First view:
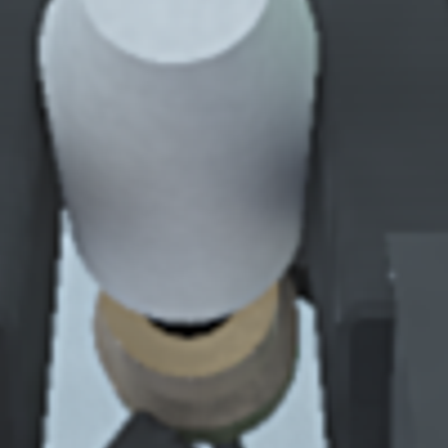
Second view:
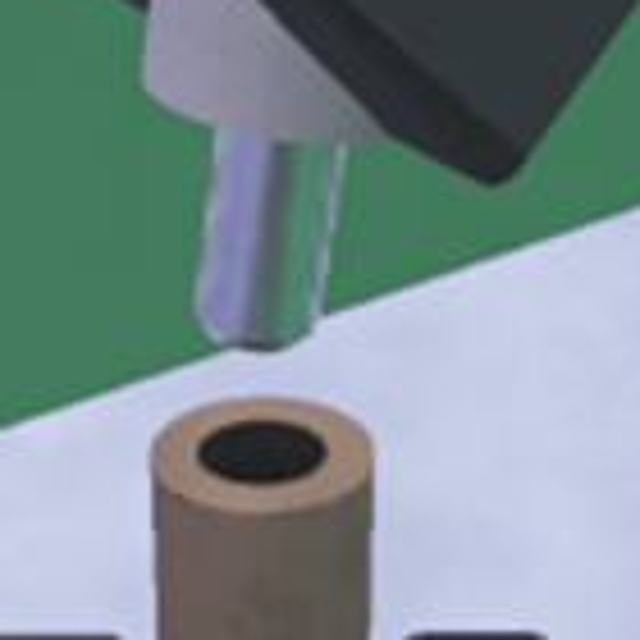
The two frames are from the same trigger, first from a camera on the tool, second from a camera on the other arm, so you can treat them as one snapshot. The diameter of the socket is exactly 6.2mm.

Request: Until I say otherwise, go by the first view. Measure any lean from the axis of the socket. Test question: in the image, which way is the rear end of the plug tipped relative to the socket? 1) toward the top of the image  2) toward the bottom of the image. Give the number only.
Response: 1

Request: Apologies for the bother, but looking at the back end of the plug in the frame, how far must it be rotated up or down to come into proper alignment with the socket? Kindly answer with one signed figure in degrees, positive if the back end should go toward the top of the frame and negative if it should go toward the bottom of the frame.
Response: -9°

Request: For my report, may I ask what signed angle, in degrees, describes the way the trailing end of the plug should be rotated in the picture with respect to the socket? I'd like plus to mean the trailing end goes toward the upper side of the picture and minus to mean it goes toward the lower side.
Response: -9°

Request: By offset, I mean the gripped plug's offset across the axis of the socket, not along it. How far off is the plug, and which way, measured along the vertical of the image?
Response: 0.6 mm toward the bottom

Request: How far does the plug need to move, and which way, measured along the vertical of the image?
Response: 0.6 mm toward the top
